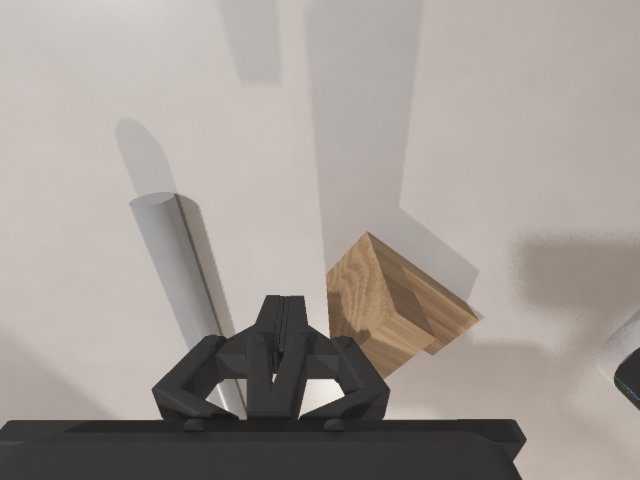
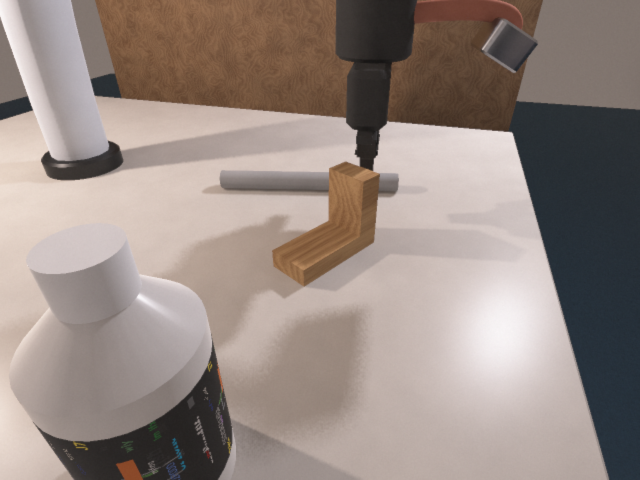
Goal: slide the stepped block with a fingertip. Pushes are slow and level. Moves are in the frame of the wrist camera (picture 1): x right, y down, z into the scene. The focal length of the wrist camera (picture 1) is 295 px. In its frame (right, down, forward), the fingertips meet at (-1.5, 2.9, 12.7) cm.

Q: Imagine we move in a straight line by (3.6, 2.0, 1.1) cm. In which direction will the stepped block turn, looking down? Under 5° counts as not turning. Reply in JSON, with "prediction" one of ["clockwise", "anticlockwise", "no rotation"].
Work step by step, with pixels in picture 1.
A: The push goes from (285, 306) to (365, 343).
In picture 1, it goes mostly right.
The center of mass is at (390, 302). Projected to the push's height, it's at (404, 340).
The push's line passes below the center of mass.
Pushing right, below the center of mass, turns it counterclockwise.
Answer: {"prediction": "anticlockwise"}

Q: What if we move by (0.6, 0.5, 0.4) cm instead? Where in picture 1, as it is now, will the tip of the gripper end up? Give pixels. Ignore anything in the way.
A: (298, 314)

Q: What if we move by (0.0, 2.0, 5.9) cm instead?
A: (296, 317)

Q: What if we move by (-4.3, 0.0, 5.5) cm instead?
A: (225, 286)

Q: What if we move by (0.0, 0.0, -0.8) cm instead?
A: (283, 311)
